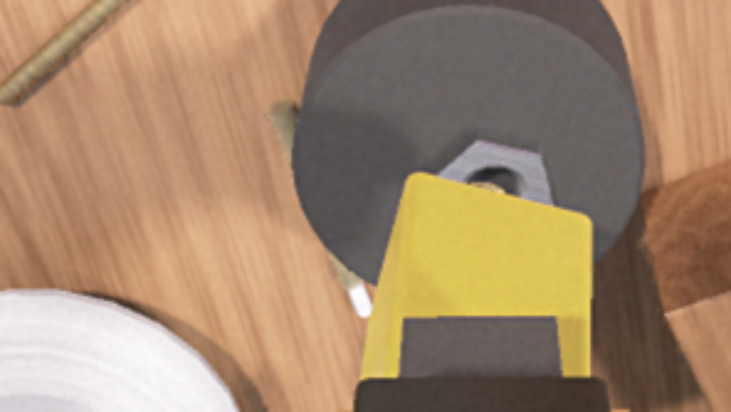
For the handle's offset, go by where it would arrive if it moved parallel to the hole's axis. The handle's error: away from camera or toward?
Toward the camera.

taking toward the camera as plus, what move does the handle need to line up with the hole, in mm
-10.2 mm

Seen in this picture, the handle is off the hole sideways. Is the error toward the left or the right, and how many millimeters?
Toward the left, 2.1 mm

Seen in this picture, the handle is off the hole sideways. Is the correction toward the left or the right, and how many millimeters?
Toward the right, 2.1 mm

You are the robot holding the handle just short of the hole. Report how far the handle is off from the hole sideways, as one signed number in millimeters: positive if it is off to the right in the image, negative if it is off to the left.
-2.1 mm

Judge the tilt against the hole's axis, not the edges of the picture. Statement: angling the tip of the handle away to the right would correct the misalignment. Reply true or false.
false

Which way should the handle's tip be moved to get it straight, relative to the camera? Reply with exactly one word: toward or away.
toward

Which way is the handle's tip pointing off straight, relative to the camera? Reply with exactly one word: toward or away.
away
